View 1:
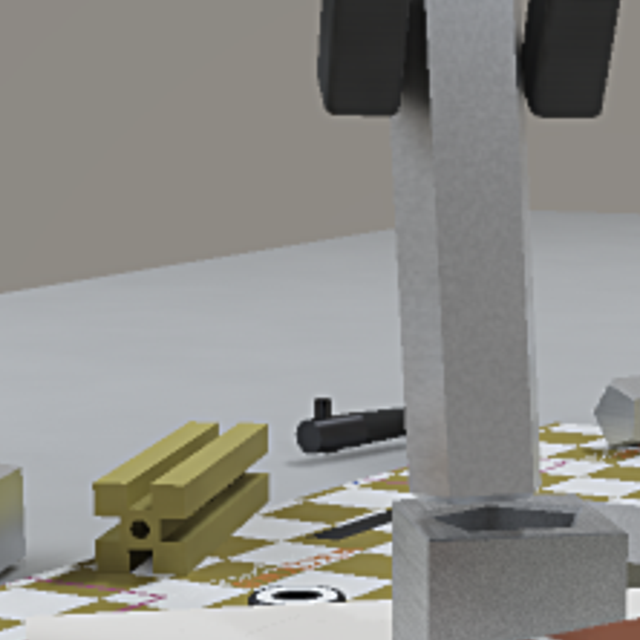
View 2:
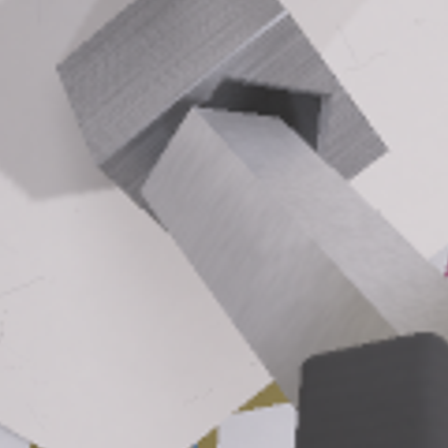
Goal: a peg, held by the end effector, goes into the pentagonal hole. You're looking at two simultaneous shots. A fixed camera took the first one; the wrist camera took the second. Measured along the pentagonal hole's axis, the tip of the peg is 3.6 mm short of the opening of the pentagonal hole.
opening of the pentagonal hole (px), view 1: (506, 515)
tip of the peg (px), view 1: (480, 498)
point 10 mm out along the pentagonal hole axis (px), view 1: (506, 451)
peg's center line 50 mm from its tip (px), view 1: (464, 164)
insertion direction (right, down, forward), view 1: [-0.01, 0.97, 0.24]
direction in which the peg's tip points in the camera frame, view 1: [0.04, 0.99, 0.14]
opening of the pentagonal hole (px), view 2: (251, 156)
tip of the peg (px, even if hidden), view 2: (214, 169)
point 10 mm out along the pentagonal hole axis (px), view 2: (275, 195)
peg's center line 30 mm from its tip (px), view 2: (313, 285)
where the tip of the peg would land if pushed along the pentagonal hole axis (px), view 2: (206, 155)
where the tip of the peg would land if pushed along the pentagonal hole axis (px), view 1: (480, 521)
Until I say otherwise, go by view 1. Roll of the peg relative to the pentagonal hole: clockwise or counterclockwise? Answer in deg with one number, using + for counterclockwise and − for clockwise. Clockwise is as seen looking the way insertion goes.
0
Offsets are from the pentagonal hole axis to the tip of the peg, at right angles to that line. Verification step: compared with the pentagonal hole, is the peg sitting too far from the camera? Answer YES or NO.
NO
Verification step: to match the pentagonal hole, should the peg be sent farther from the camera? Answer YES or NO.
YES
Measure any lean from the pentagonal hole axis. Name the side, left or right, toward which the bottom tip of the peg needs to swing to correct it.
left
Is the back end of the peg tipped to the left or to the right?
left
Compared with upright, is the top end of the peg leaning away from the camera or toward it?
away
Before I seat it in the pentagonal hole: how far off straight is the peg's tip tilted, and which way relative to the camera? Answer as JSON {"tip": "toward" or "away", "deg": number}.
{"tip": "toward", "deg": 6}
